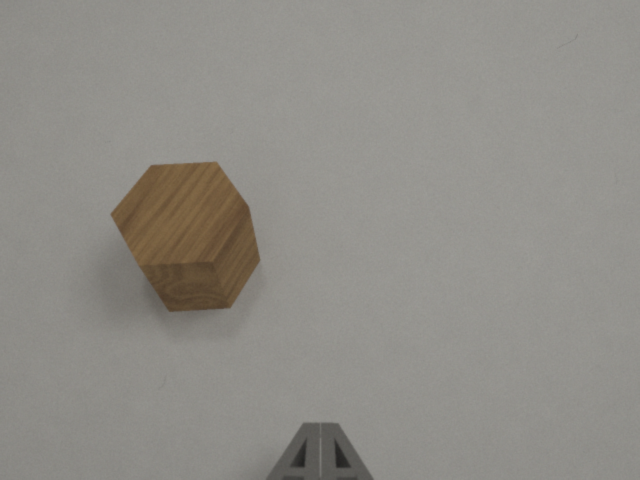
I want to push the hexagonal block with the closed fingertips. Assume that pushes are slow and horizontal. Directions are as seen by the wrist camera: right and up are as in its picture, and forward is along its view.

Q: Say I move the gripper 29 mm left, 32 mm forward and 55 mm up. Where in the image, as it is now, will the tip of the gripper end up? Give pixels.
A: (226, 212)

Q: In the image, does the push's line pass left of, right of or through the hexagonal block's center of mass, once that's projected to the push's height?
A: Right of it

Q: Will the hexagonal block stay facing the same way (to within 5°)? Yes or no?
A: No

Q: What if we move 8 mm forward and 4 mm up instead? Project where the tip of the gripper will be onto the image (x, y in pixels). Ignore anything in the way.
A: (319, 405)

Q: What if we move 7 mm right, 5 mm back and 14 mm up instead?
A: (351, 381)

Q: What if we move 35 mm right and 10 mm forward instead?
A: (454, 418)
